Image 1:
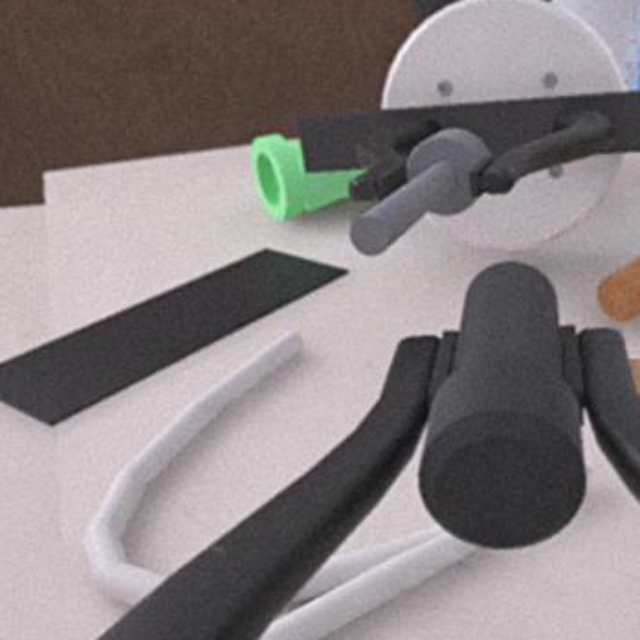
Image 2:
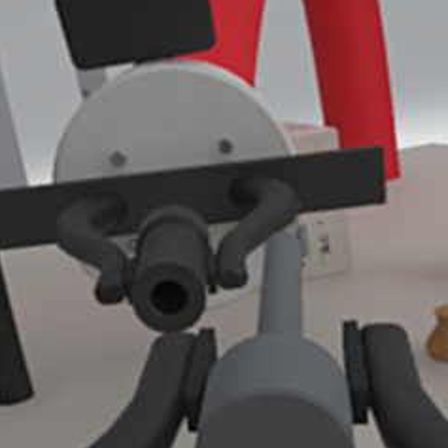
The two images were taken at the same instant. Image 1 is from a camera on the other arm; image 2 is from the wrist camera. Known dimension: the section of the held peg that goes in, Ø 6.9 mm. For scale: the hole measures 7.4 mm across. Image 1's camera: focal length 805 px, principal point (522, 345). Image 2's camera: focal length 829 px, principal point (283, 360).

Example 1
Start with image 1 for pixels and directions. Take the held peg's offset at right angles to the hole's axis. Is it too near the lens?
Yes
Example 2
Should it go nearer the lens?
No
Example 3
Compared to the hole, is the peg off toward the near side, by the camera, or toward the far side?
Toward the near side, 1 mm.
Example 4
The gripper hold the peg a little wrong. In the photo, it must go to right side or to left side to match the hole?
Right side
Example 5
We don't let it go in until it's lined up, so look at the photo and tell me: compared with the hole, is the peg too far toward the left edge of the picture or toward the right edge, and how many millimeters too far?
Toward the left edge, 25 mm
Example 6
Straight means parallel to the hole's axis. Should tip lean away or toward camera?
away
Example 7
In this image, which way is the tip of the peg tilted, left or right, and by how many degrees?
Left, 8 degrees
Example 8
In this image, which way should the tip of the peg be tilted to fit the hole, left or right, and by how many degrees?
Right, 8 degrees
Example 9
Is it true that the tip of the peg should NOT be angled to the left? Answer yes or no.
yes
